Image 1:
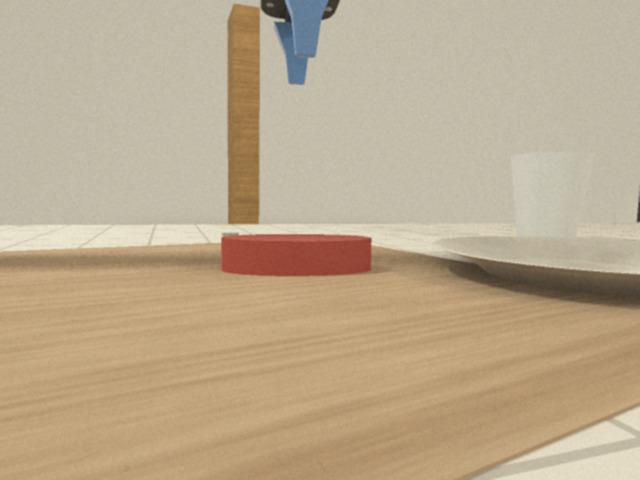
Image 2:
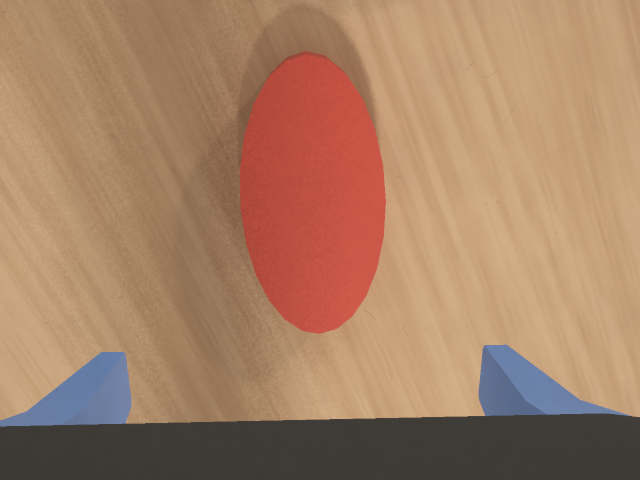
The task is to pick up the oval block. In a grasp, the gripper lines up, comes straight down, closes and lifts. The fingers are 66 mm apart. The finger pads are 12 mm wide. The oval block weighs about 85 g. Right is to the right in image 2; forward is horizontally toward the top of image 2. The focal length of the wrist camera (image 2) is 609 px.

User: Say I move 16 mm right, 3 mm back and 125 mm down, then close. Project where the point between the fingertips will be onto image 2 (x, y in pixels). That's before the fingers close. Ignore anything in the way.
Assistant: [345, 201]

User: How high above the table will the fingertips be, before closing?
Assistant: 9 mm

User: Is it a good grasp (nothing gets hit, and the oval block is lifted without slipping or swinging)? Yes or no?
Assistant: No

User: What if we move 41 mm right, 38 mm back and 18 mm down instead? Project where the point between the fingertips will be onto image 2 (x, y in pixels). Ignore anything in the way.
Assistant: [477, 467]

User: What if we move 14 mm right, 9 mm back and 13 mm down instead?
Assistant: [370, 375]

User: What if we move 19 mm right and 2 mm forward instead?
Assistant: [406, 362]
